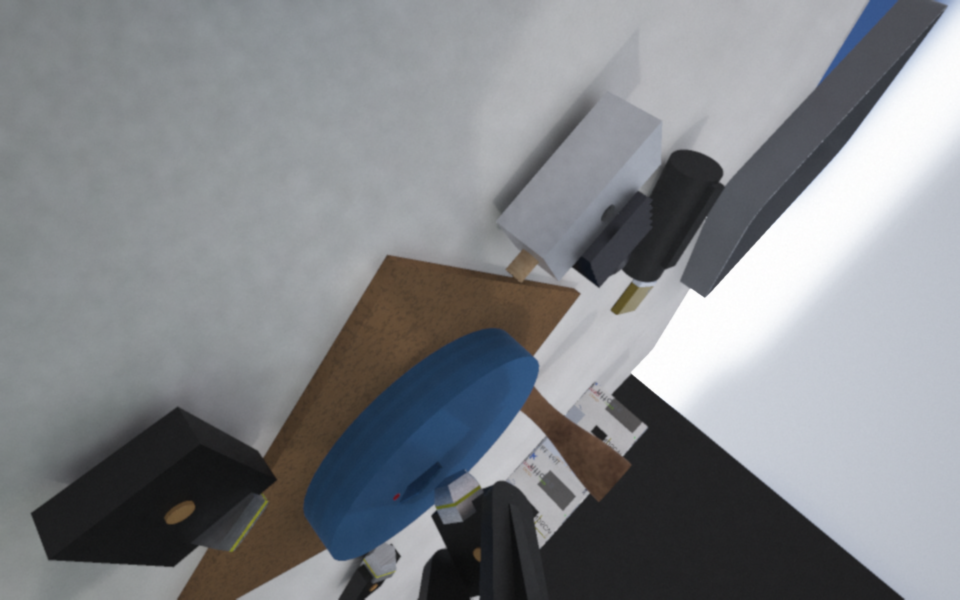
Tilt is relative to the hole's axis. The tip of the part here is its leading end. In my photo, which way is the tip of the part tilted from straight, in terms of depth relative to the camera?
Toward the camera
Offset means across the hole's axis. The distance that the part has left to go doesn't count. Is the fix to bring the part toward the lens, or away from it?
Toward the lens, 2.0 mm.
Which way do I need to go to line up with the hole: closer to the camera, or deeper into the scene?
Closer to the camera.
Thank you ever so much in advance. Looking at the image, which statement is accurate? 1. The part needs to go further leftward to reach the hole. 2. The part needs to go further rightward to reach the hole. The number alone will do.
1
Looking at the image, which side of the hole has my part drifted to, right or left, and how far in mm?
Right, 7.0 mm
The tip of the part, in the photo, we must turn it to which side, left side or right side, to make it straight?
left
